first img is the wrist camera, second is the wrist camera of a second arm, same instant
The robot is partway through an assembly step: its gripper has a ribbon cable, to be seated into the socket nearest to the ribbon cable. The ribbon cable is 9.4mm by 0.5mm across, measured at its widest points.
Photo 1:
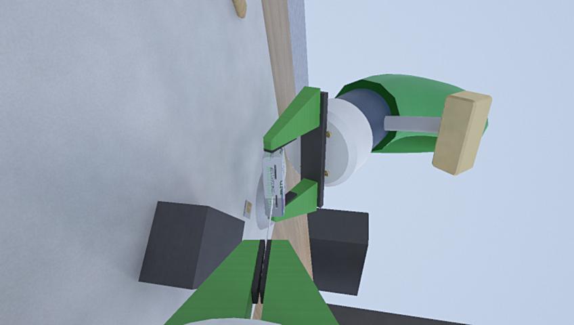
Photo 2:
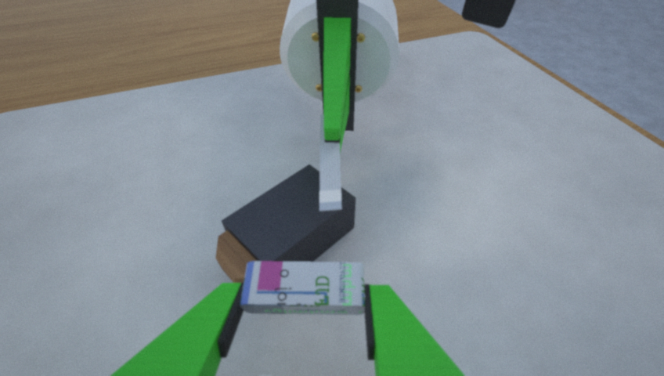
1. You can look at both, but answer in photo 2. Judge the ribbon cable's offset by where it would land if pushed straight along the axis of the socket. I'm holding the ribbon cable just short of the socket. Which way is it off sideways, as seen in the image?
Left.
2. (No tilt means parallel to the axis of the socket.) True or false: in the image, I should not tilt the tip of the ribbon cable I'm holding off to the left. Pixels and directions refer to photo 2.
False
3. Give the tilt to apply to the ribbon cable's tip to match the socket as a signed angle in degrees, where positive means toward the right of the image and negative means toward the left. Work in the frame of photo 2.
-2°
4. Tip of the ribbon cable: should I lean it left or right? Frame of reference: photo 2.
Left.
